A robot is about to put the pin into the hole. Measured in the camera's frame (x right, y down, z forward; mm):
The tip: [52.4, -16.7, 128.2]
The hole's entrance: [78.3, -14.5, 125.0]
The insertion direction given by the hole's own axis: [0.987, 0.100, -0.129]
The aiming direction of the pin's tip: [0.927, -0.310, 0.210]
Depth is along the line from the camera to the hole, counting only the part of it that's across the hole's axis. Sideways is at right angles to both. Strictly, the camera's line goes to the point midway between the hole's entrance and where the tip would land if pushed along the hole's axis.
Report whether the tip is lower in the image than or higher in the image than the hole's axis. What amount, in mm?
Lower, 0.4 mm
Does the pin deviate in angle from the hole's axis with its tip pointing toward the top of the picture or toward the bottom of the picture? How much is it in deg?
Up, 20°
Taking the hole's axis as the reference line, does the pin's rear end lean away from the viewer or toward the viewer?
Toward
